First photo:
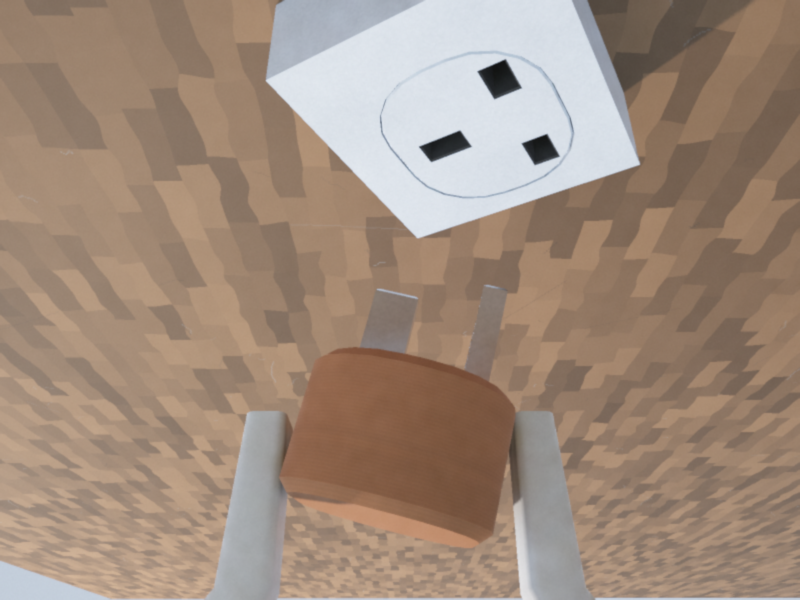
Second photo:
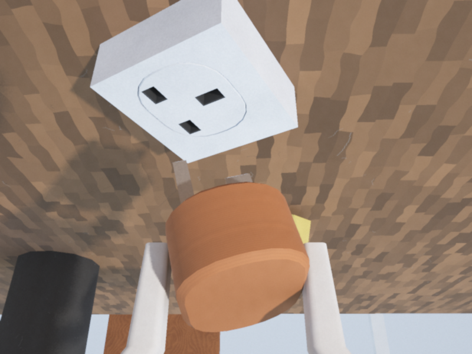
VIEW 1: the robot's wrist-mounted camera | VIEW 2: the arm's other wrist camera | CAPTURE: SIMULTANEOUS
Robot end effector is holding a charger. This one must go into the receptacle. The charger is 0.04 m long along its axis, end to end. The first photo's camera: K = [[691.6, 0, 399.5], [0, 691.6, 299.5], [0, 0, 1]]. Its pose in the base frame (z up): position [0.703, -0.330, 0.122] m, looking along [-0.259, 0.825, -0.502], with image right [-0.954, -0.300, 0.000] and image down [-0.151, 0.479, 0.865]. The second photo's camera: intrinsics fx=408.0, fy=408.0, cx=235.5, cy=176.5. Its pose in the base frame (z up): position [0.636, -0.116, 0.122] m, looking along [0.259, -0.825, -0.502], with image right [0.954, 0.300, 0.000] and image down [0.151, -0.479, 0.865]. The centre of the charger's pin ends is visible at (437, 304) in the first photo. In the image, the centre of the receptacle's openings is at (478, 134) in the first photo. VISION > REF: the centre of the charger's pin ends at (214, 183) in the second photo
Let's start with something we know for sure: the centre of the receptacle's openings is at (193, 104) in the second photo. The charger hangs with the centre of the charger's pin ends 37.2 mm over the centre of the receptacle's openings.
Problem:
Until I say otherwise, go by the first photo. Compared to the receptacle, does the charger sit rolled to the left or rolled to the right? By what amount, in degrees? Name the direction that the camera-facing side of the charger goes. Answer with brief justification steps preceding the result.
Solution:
Across its leading end, its midline runs from (377, 291) to (498, 318)
Matched to the receptacle, that would run from (386, 304) to (493, 305)
So it's rolled about 30° to the right
Final answer: Right, 30°
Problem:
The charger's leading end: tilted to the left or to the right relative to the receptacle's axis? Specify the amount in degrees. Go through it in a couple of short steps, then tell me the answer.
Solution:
Leading end at (437, 304)
30 mm back along its center line: (397, 464)
If it were straight, that would be at (442, 464)
The difference has a component of 46.0 px to the left
At about 6.0 px/mm, that's 46.0 / 6.0 = 7.7 mm
Its rear end leans asin(7.7 / 30) = 15° that way, so its leading end points to the right
Final answer: Right, 15°
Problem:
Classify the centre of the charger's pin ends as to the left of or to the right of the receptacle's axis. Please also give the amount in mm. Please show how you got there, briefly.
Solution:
Leading end at (437, 304), receptacle at (478, 134)
Gap along the axis ≈ 37.2 mm
Pushed straight in, it lands at (432, 152)
Its miss has a component of 46.4 px to the left
Scale that way ≈ 4.82 px/mm
Offset = 46.4 / 4.82 = 9.6 mm
Final answer: Left, 9.6 mm
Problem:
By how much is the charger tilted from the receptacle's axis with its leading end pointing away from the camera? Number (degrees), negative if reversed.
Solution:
-7
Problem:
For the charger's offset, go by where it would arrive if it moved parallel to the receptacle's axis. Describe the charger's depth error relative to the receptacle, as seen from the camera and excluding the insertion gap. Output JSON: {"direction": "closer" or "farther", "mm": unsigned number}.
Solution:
{"direction": "farther", "mm": 4.5}
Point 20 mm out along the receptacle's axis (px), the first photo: (484, 212)
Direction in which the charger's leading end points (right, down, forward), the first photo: [0.24, -0.90, 0.36]
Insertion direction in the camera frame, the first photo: [0.00, -0.86, 0.50]
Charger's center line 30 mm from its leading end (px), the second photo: (237, 267)
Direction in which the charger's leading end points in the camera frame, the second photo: [-0.24, -0.76, 0.60]
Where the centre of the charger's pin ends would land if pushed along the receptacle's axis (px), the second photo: (217, 94)
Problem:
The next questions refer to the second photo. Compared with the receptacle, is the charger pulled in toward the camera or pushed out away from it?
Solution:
Pulled in
